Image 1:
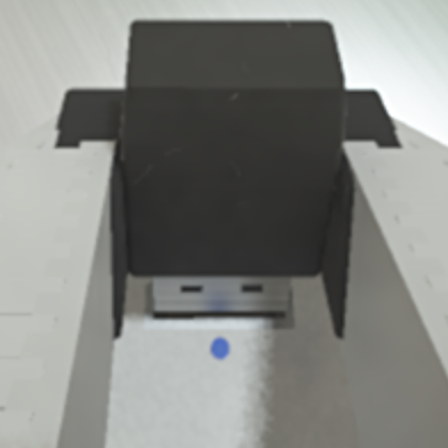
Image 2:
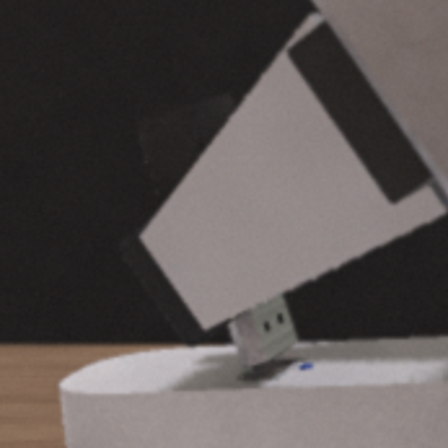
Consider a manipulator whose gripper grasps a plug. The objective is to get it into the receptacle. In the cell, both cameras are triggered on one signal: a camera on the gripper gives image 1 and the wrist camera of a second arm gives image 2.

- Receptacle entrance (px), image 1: [218, 295]
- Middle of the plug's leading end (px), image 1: [219, 291]
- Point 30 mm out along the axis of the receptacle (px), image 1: [232, 184]
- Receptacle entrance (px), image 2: [269, 369]
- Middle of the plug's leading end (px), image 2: [269, 356]
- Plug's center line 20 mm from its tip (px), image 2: [221, 217]
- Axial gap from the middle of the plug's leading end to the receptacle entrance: 1.8 mm
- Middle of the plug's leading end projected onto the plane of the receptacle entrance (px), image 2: [270, 369]
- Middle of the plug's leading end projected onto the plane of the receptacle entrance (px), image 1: [219, 296]
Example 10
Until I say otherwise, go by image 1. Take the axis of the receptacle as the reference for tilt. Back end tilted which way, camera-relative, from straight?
Away from the camera.
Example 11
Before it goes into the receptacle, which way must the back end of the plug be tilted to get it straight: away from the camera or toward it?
The back end must be tilted 14° toward the camera.
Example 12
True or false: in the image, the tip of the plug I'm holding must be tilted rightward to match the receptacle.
False
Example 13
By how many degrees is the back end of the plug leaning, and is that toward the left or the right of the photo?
2°, toward the left.
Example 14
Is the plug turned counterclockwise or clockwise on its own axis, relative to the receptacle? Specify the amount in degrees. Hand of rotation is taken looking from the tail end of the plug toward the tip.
0°
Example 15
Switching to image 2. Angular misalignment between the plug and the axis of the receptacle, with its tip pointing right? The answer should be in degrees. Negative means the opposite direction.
14
